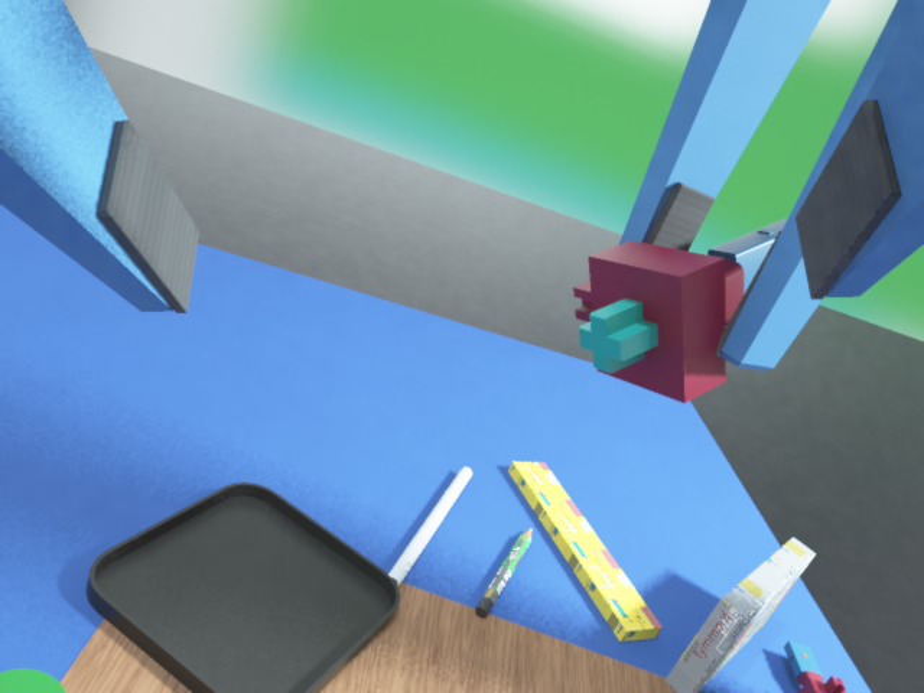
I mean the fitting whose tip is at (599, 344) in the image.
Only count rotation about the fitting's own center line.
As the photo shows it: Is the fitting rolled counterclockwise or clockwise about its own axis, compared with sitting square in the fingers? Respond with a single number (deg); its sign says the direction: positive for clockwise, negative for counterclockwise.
-16
